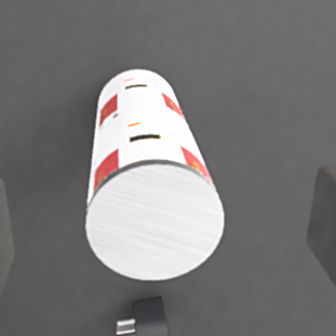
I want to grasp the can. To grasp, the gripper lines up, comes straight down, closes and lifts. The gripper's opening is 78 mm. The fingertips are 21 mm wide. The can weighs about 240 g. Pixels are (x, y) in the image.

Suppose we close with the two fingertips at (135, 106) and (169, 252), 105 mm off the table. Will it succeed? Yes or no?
Yes
